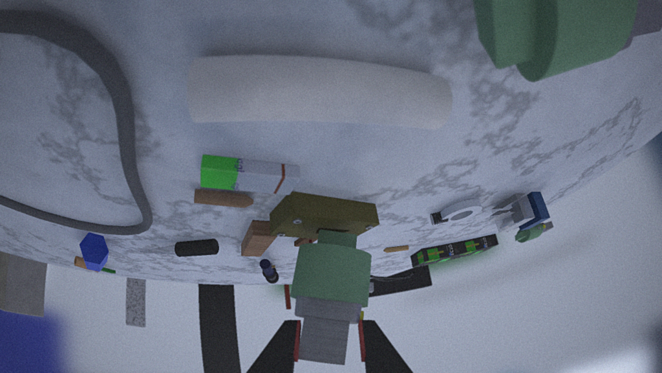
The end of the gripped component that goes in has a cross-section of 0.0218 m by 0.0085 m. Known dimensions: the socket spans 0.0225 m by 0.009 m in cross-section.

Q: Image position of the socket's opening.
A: (331, 231)

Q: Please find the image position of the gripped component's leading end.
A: (337, 234)

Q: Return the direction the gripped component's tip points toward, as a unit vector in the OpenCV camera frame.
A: [0.13, -0.82, 0.56]

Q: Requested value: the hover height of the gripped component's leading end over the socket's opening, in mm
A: 4 mm

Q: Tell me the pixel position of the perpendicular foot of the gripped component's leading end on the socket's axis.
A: (332, 238)

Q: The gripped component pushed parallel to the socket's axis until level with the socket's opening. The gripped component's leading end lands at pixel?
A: (336, 228)

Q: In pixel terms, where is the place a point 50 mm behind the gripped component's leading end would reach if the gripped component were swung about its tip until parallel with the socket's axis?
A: (349, 321)

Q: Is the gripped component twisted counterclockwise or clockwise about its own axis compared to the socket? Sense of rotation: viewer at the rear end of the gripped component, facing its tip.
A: counterclockwise

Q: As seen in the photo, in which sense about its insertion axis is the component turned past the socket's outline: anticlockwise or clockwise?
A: anticlockwise

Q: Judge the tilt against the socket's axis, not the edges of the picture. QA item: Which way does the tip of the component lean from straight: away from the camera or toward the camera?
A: The tip leans 9° away from the camera.

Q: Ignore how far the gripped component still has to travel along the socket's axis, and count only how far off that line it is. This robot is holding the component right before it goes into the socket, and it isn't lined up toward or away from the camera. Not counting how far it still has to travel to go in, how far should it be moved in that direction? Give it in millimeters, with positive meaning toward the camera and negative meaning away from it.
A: -5 mm
